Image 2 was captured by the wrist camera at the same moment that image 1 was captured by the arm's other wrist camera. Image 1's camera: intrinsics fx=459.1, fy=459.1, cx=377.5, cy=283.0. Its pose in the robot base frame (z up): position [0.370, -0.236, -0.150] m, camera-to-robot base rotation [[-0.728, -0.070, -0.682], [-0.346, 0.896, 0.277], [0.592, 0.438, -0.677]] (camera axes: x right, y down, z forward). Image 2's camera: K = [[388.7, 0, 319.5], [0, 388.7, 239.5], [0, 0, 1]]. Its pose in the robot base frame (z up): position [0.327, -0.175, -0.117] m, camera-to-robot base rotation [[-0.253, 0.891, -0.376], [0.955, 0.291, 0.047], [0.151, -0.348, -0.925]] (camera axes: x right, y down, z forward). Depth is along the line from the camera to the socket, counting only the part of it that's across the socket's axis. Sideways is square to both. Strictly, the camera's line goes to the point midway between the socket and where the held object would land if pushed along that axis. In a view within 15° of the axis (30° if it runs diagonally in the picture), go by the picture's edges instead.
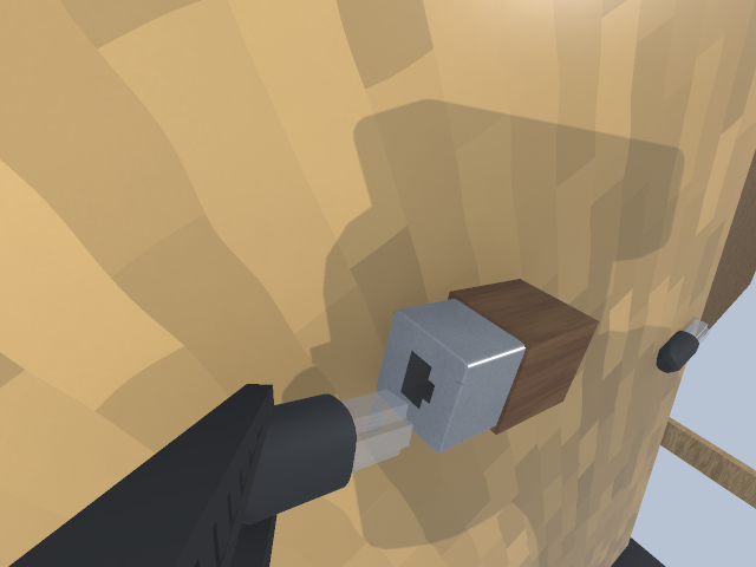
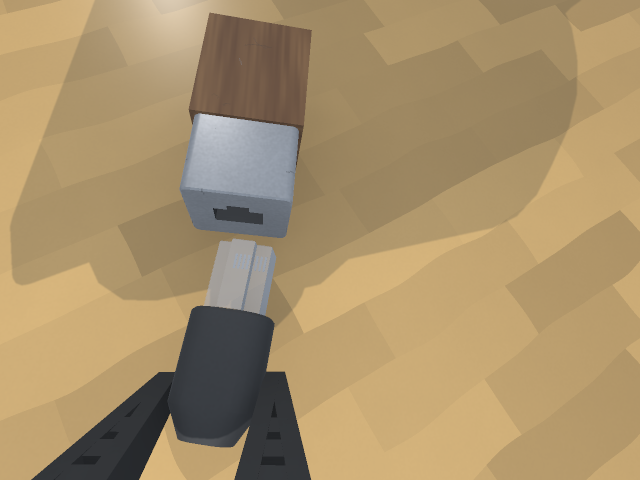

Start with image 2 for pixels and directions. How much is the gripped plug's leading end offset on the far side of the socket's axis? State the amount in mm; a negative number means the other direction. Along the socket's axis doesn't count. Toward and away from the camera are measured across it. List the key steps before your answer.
Image 2: tip at (249, 248), socket at (238, 216)
Image 1: tip at (394, 421), socket at (415, 380)
Let g be the gap along the axis, d the offset away from image 2's camera, and s the offset to the right in image 2
s ≈ 3.4 mm
In image 2 it looks 6.7 mm out along the axis: 0.92 g + 0.39 d - 0.01 s = 6.7
In image 1 it looks 6.6 mm across the axis (down is positive): -0.79 d + 0.62 s = 6.6
Solving: g = 9.7 mm, d = -5.7 mm
Final answer: -5.7
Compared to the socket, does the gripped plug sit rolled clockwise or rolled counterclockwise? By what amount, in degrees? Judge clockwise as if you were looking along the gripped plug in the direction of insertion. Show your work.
Across its tip, its midline runs from (224, 245) to (274, 251)
Matched to the socket, that would run from (223, 243) to (274, 253)
So it's rolled about 10° counterclockwise
Final answer: Counterclockwise, 10°
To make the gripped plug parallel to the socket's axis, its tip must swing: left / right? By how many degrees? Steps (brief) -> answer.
Tip at (249, 248)
30 mm back along its center line: (217, 390)
If it were straight, that would be at (231, 391)
The difference has a component of 13.3 px left
At about 5.2 px/mm, that's 13.3 / 5.2 = 2.6 mm
Its tail end leans asin(2.6 / 30) = 5° that way, so its tip points right
Final answer: Left, 5°
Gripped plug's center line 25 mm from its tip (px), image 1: (286, 454)
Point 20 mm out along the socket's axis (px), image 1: (342, 404)
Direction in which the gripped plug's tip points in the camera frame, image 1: [0.76, -0.04, 0.64]
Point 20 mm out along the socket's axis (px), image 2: (227, 296)
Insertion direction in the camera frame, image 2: [0.05, -0.93, 0.36]
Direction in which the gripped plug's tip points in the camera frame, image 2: [0.14, -0.92, 0.37]
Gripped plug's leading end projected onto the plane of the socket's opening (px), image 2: (254, 209)
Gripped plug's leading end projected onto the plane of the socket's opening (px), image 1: (427, 408)
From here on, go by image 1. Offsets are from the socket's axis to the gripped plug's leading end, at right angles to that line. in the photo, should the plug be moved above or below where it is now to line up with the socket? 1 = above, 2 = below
1
